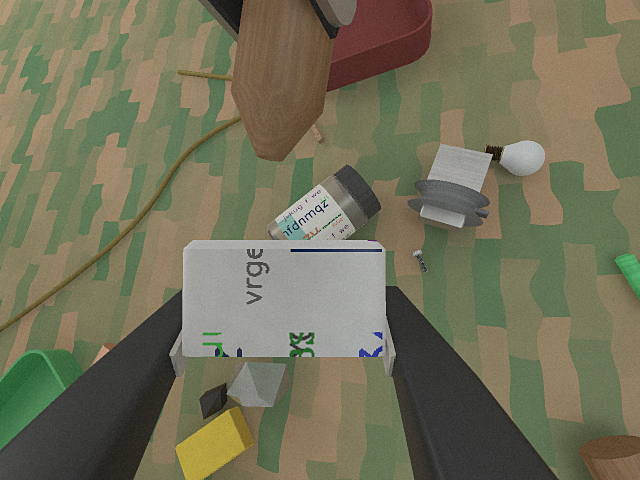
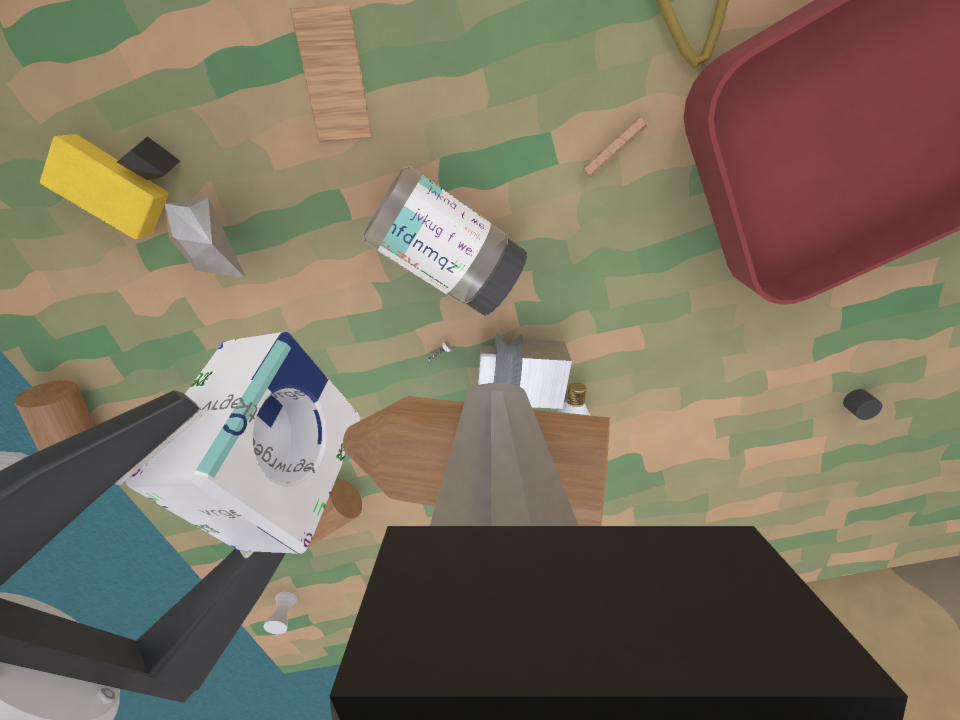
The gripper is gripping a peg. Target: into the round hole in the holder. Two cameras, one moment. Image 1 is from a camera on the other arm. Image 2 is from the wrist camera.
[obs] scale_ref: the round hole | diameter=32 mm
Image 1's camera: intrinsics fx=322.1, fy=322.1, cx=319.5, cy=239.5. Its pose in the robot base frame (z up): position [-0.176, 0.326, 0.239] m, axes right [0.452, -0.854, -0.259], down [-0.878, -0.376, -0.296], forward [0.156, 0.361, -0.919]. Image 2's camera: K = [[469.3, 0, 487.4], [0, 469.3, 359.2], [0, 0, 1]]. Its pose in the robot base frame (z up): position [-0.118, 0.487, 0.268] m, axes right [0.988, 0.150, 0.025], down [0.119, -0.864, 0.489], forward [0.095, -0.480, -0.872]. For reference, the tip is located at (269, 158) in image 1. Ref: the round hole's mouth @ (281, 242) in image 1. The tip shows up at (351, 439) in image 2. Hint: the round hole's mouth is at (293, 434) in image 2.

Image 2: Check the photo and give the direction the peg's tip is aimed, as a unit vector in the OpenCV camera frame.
[-0.96, -0.08, 0.28]
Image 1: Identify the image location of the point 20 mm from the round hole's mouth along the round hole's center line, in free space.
(282, 185)
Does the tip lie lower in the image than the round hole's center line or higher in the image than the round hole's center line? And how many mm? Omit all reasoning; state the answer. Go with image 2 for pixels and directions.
lower, 2.5 mm
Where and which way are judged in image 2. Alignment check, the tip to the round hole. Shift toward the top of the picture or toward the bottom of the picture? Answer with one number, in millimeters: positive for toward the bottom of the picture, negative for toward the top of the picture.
-2.5
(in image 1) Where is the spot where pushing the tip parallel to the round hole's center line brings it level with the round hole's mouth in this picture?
(269, 242)
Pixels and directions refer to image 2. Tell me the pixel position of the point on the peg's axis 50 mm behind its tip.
(508, 461)
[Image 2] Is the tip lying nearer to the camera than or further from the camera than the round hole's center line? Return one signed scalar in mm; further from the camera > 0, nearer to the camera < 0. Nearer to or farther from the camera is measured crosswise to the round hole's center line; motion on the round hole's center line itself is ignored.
-6.1
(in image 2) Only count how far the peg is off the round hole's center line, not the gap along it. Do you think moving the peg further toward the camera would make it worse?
Yes
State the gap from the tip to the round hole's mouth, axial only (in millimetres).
27.9 mm
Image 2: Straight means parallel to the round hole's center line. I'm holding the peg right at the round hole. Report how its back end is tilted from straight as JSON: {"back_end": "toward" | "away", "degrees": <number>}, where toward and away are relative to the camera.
{"back_end": "away", "degrees": 5}
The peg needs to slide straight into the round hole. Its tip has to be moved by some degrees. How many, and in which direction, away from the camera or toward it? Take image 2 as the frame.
5 degrees, away from the camera.
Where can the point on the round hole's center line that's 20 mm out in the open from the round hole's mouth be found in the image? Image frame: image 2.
(342, 431)
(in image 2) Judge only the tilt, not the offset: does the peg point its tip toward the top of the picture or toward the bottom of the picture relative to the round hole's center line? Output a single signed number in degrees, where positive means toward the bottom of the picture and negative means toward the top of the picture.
-10
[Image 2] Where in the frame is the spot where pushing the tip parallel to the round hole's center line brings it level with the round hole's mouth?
(279, 442)
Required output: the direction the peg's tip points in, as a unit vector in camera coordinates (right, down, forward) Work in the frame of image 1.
[-0.16, 0.99, 0.06]
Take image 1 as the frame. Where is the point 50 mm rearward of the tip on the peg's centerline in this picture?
(292, 4)
